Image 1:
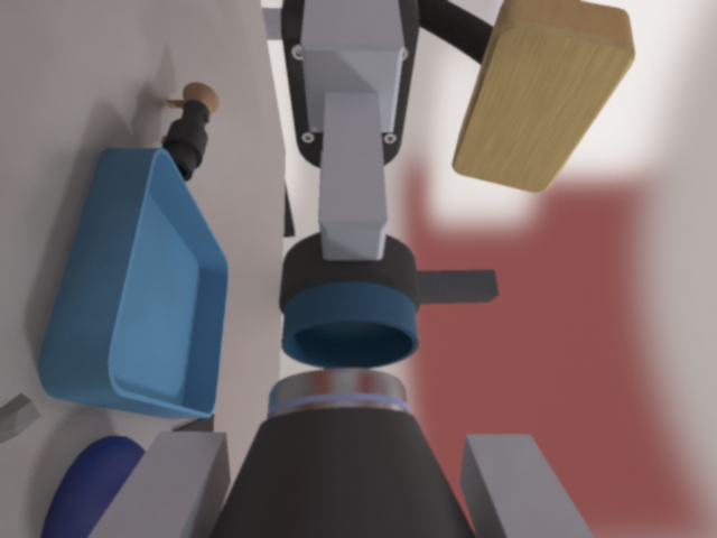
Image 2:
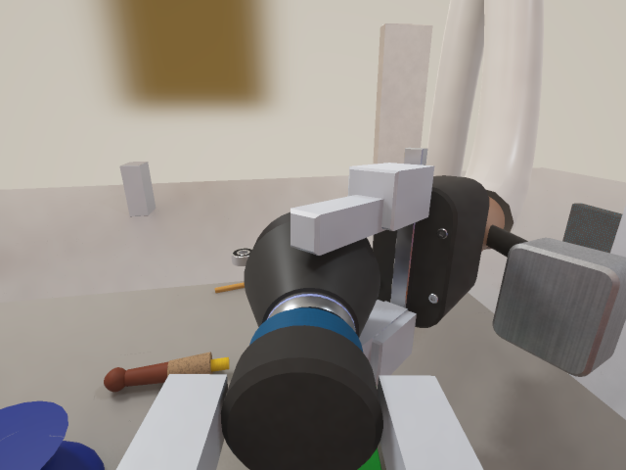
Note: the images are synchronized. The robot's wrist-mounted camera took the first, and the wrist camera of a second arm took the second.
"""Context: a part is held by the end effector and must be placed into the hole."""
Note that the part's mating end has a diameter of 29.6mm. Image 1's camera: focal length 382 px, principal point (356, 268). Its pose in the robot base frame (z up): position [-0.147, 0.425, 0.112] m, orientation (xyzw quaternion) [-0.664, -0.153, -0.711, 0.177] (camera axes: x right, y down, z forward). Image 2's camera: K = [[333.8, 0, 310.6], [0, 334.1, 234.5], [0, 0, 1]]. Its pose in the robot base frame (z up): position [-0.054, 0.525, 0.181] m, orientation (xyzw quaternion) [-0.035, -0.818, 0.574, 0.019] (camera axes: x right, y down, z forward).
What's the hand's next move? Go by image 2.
Move the part 1 mm left and 3 mm to the near side. Then guide it straight in.
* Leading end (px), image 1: (337, 388)
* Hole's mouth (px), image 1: (350, 348)
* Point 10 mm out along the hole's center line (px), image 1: (350, 391)
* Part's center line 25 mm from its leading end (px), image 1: (341, 524)
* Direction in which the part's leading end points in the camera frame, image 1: [-0.05, -0.84, 0.54]
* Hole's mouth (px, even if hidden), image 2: (305, 358)
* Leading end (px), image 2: (309, 346)
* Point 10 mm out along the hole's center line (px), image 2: (307, 337)
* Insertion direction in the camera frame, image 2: [-0.03, 0.30, -0.95]
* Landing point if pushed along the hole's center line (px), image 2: (308, 367)
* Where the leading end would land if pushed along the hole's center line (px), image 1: (338, 346)
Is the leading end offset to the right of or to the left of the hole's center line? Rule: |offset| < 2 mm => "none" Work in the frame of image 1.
Left
